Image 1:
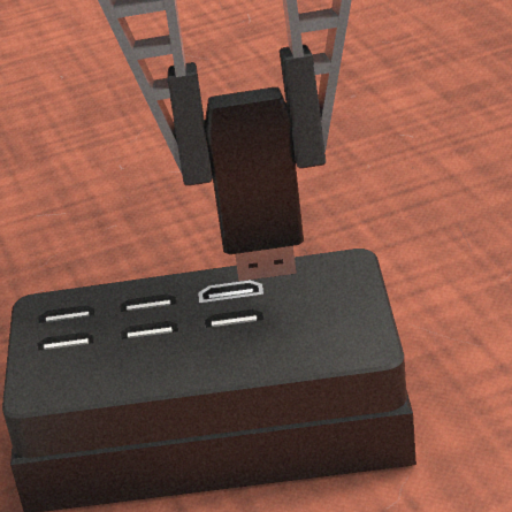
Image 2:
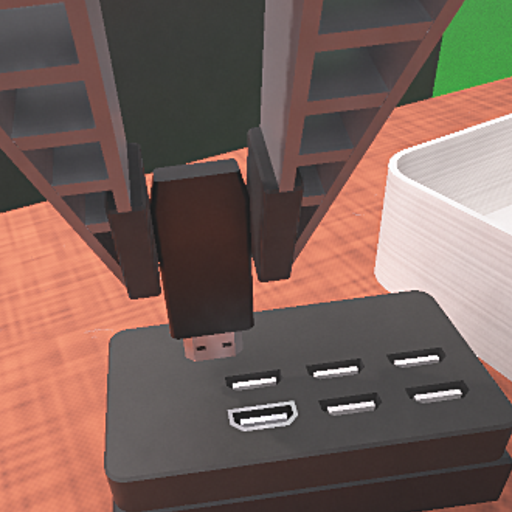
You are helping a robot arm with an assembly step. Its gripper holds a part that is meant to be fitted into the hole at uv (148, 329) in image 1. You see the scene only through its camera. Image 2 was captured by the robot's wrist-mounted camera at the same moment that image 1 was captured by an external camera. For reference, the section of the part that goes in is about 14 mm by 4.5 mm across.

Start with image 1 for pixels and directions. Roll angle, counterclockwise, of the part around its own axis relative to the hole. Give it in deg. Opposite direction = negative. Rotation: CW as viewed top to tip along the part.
0
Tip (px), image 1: [266, 273]
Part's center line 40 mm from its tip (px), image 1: [248, 129]
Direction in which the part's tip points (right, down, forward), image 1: [0.17, 0.80, 0.57]
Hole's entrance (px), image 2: [336, 369]
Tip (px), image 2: [214, 352]
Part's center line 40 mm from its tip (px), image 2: [199, 208]
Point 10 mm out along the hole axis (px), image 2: [338, 340]
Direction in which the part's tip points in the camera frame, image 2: [0.10, 0.79, 0.61]
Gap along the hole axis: 11.9 mm
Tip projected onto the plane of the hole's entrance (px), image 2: [217, 386]
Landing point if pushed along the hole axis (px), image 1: [271, 312]

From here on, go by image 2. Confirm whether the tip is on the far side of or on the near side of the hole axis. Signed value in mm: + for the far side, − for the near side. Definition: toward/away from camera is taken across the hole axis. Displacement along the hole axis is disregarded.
-6.9

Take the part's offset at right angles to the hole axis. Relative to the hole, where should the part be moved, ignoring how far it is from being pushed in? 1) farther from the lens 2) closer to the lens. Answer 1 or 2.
1

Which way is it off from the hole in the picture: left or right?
Left

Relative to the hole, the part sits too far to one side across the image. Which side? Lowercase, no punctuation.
left
